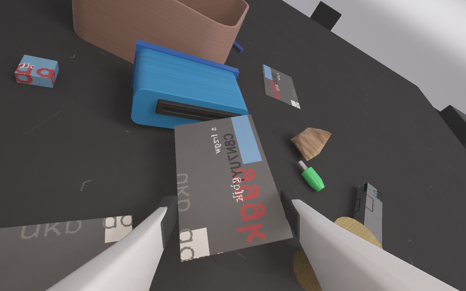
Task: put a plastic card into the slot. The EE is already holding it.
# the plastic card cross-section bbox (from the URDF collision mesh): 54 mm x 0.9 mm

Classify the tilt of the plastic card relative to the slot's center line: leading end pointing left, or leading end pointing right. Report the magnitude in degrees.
right, 1°

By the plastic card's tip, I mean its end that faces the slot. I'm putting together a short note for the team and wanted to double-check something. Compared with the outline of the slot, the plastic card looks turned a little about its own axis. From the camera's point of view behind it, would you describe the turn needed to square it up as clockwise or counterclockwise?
Clockwise

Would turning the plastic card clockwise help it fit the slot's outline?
Yes.

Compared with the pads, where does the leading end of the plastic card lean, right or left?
left

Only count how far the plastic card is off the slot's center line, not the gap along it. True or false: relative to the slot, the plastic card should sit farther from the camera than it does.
True

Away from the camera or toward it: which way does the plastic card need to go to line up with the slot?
away

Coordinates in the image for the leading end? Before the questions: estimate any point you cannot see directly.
[213, 120]

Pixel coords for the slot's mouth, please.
[202, 115]

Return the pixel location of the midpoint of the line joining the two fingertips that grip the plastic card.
[229, 202]

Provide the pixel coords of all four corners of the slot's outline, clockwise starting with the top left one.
[163, 107], [236, 120], [235, 122], [162, 110]

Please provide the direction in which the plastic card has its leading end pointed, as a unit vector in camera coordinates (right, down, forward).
[-0.19, -0.78, 0.60]

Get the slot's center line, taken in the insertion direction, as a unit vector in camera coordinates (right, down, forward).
[-0.22, -0.77, 0.60]

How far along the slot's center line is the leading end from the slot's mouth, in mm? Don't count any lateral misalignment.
9.7 mm

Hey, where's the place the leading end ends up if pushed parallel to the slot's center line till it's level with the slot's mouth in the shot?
[211, 110]
